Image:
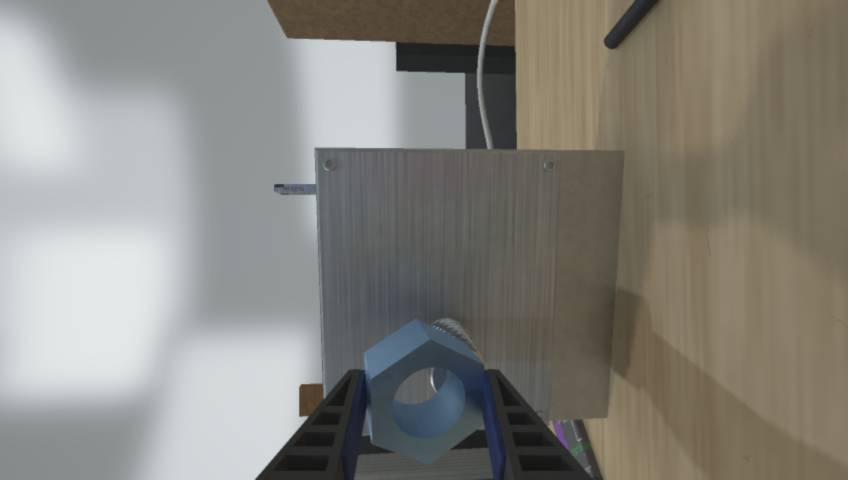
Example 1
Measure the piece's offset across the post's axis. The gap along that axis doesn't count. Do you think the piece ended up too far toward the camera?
Yes
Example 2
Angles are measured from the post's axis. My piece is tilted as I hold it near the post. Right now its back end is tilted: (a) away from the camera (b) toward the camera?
a
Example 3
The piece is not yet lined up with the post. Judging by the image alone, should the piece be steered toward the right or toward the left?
Toward the right
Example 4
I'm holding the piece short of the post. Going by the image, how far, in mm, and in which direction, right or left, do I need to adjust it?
13.7 mm, right
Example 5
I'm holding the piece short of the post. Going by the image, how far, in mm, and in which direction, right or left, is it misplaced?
13.7 mm, left
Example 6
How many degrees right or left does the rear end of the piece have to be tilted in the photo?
9.9° left.
